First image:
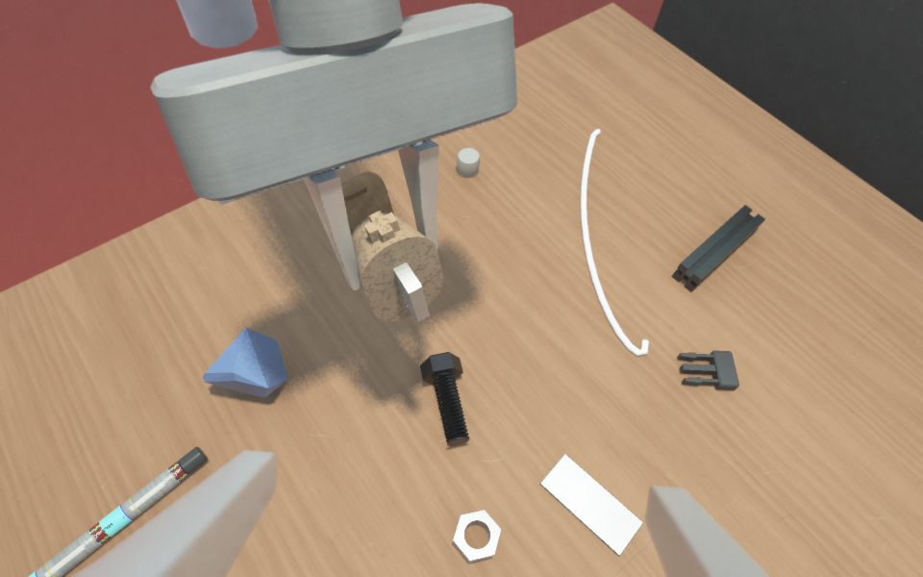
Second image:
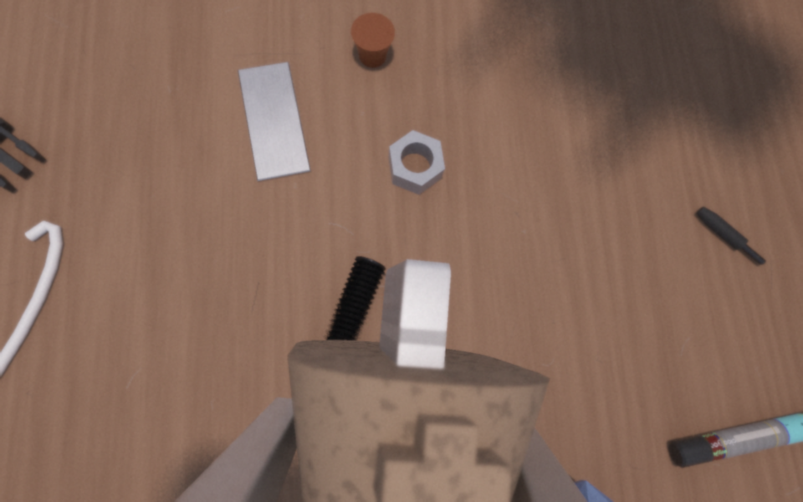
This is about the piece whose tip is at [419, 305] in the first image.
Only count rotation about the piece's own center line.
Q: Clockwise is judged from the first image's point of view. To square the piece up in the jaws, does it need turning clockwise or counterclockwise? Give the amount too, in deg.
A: 9° clockwise
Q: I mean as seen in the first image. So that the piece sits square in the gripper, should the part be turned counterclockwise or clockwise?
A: Clockwise
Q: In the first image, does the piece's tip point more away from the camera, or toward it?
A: Toward
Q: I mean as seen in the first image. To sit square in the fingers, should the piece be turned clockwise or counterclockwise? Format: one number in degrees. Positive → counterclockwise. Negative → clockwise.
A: -9
